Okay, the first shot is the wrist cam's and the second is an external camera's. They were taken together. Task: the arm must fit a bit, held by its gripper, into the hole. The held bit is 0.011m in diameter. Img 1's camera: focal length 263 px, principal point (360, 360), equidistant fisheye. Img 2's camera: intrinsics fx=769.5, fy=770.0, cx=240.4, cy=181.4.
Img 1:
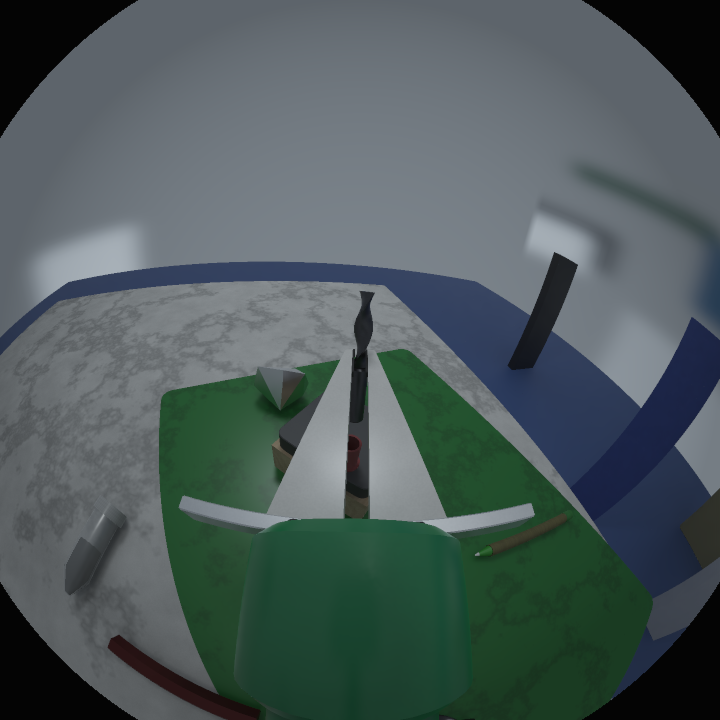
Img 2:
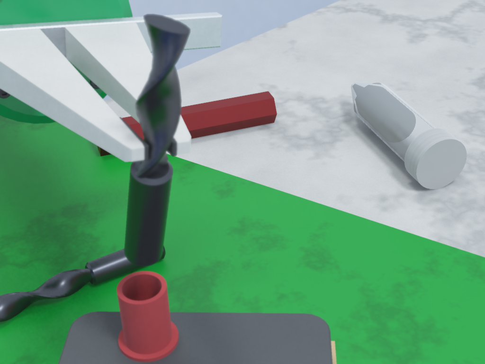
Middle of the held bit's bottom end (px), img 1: (354, 419)
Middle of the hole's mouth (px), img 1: (350, 443)
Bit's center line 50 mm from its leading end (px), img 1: (361, 343)
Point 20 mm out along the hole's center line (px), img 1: (355, 423)
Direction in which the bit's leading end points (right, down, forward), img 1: [-0.09, 0.95, 0.30]
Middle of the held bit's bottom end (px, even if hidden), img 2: (143, 253)
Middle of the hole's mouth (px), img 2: (141, 287)
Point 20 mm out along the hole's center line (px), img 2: (134, 235)
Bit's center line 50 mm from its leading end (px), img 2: (156, 126)
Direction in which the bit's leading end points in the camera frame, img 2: [-0.15, 0.68, 0.72]
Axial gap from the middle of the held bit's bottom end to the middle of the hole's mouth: 17.3 mm
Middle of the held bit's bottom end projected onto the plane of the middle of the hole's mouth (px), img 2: (148, 298)
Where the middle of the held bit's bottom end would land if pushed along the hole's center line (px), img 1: (350, 436)
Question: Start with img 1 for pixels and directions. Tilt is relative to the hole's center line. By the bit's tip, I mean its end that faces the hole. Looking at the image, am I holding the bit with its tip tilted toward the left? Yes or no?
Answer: No
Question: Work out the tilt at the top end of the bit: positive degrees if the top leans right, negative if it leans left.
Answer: -5.7°
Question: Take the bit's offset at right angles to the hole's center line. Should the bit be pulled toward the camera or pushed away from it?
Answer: pulled
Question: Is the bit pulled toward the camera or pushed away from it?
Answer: pushed
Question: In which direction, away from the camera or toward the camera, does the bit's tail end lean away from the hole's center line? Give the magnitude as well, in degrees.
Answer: Away, 15.8°
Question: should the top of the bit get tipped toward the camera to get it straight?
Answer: yes
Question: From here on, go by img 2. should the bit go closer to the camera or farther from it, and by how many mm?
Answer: farther from the camera, 5.6 mm
